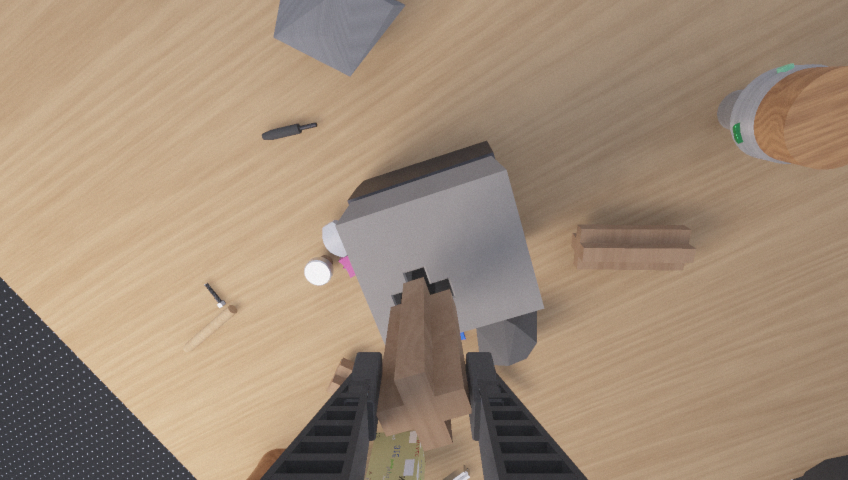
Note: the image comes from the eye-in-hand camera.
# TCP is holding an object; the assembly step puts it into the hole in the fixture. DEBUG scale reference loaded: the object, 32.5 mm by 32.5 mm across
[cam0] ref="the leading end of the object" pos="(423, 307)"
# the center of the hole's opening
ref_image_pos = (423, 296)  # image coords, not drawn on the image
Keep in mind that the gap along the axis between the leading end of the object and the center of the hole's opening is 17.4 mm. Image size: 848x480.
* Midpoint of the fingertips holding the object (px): (423, 369)
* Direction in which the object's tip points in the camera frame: [-0.01, -0.33, 0.95]
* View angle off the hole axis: 26°
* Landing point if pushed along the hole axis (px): (423, 292)
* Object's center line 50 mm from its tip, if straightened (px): (423, 363)
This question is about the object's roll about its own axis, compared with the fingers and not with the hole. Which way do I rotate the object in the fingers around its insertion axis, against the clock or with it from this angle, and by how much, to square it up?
With the clock, 18°
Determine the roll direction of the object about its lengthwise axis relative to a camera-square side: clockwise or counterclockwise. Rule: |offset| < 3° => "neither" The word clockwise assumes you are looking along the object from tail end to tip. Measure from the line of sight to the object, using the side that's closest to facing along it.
Counterclockwise
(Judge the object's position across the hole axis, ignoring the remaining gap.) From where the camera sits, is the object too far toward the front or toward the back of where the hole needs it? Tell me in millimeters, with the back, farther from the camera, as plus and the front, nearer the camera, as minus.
-2.2 mm
